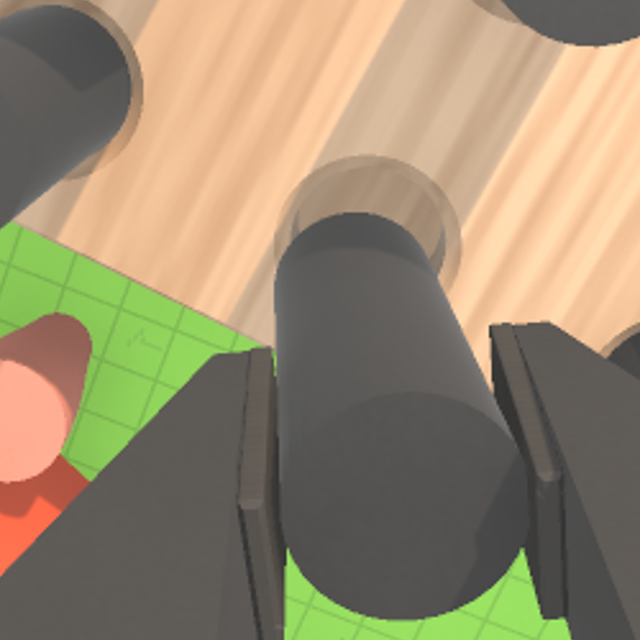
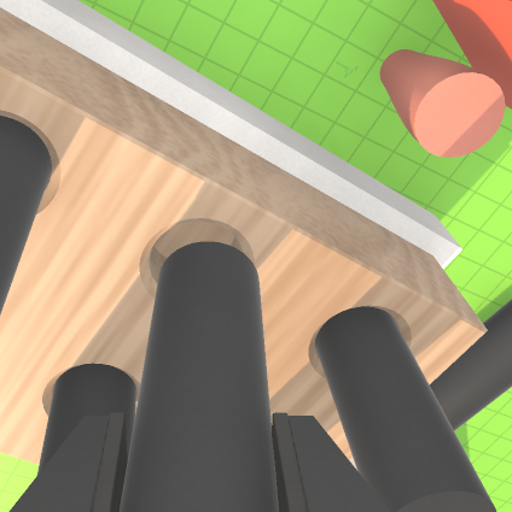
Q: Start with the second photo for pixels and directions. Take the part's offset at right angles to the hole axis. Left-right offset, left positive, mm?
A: -2 mm
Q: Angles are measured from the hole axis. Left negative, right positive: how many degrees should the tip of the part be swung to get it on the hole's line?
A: -6.1°
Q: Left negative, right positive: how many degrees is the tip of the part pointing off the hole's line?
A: 6.1°
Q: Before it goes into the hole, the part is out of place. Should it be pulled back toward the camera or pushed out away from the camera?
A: Pushed out
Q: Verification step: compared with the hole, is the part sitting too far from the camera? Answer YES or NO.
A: NO
